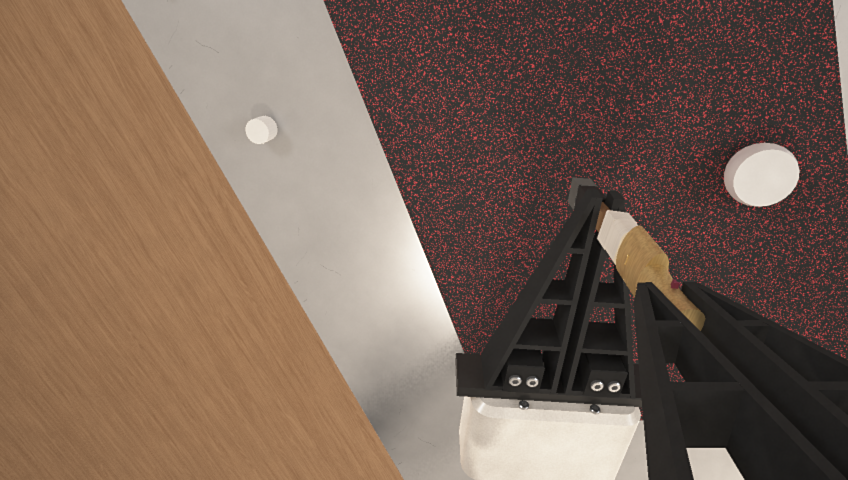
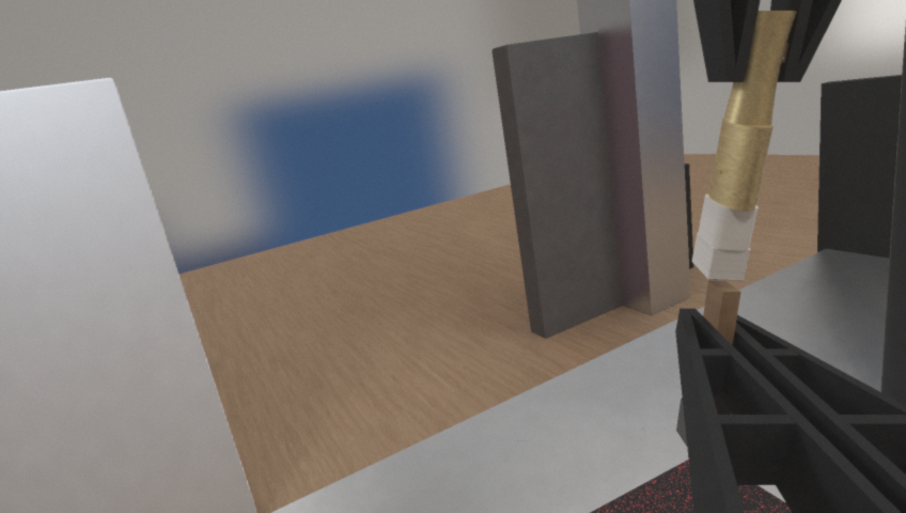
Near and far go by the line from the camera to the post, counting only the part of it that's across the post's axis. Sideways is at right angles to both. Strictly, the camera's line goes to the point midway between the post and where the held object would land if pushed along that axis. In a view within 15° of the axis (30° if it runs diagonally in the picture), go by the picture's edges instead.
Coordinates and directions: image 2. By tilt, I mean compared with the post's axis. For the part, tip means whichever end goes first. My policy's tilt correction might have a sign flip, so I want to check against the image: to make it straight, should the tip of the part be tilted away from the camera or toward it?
The tip should be tilted toward the camera.
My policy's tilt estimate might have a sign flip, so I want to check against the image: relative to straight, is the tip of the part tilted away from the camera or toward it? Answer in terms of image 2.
The tip is tilted away from the camera.
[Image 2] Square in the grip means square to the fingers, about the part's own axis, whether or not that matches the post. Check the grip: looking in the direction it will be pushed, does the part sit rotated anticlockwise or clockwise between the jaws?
It sits rotated clockwise between the jaws.
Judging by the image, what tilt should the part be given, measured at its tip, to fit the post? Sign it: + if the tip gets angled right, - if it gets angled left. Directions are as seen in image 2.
2.5°
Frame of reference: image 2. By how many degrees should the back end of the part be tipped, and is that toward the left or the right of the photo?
2.5°, toward the left.
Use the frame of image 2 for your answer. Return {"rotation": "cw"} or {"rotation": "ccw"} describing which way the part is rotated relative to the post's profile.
{"rotation": "cw"}
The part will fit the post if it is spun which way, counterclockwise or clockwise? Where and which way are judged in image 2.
counterclockwise
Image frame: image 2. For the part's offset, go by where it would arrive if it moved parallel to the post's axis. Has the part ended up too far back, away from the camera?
Yes
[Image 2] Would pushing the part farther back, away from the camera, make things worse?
Yes
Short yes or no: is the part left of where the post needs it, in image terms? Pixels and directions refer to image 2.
Yes
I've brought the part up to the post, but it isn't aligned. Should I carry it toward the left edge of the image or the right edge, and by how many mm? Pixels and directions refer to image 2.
The right edge, 2.2 mm
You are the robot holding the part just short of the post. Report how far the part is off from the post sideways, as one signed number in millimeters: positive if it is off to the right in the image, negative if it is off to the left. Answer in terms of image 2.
-2.2 mm
